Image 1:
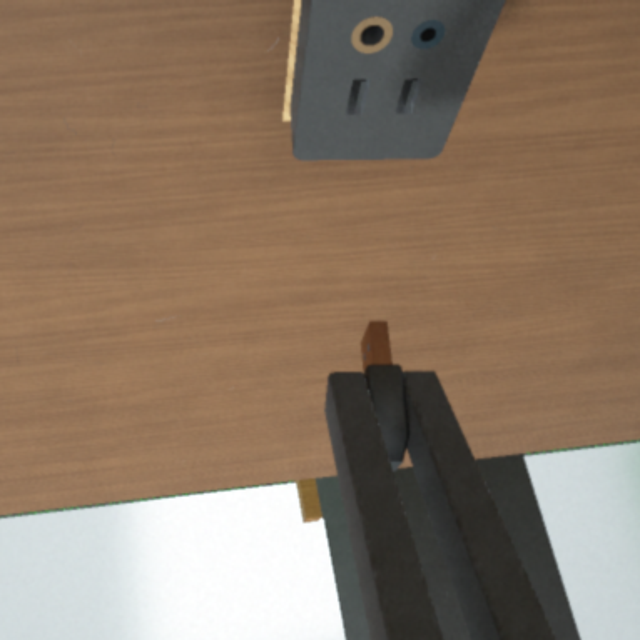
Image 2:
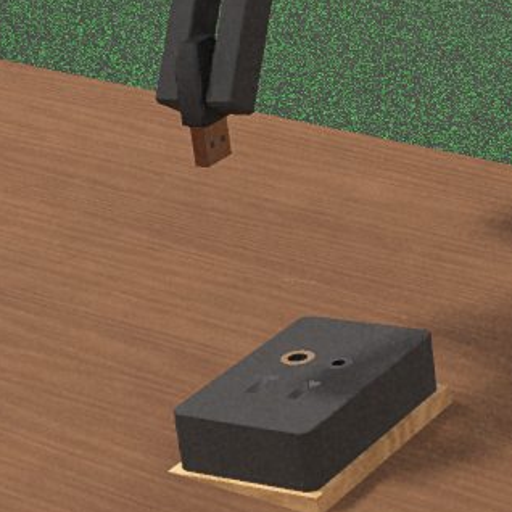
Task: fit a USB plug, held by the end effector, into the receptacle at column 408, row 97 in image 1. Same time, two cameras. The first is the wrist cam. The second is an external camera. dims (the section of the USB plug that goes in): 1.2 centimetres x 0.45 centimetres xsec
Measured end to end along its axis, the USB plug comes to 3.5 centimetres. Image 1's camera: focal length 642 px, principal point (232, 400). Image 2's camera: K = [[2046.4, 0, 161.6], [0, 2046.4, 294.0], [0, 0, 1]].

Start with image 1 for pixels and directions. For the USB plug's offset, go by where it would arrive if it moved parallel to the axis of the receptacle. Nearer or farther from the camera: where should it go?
nearer
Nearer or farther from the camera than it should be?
farther
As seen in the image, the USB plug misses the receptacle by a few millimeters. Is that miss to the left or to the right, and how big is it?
To the left, 17 mm
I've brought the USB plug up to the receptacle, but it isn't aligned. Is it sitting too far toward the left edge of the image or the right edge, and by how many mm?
The left edge, 17 mm
